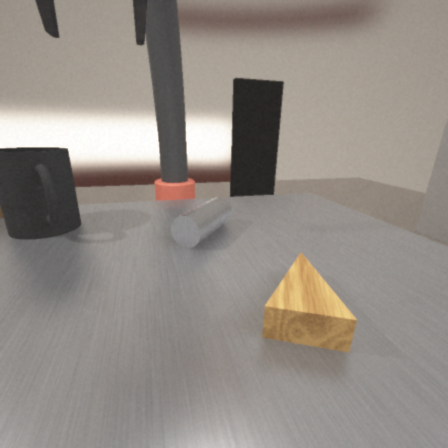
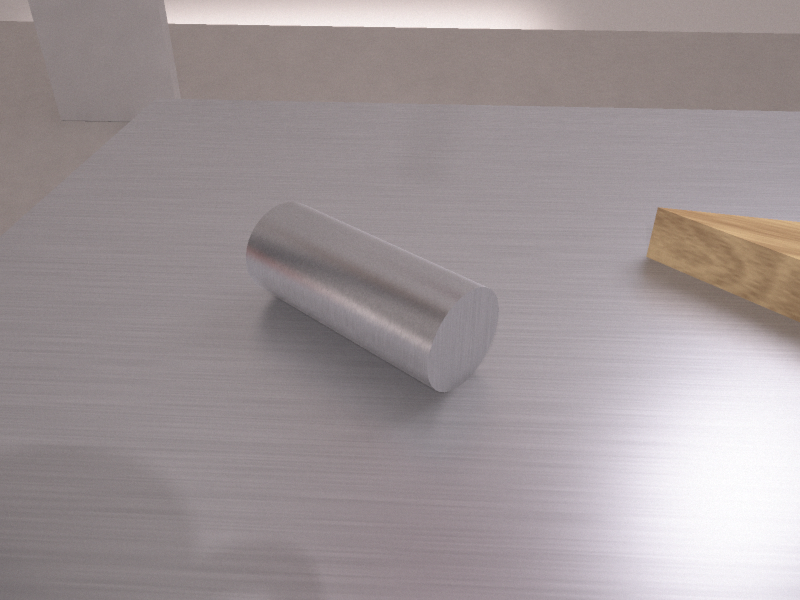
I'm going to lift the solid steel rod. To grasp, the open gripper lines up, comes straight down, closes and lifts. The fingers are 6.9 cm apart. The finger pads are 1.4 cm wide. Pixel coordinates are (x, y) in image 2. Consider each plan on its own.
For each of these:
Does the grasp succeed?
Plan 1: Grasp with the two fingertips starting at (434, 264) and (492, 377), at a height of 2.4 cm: No
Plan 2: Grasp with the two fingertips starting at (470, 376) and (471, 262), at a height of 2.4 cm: No
